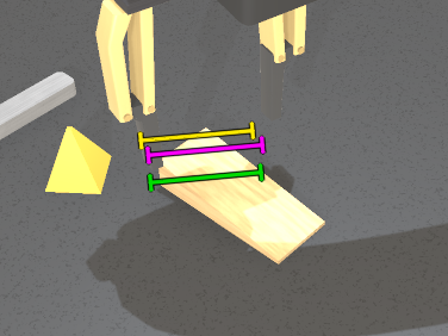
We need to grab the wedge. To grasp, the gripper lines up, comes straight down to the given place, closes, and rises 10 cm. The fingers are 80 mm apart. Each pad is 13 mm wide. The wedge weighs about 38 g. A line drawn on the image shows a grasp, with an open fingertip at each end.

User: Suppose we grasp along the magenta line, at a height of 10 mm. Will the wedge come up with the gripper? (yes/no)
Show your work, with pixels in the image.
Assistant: Open fingertips: [148, 155] and [262, 144]
Way in: clear.
The fingers overlap it by 13 mm from their tips.
They meet a corner or a slope.
That's too steep for friction to hold.
Answer: no
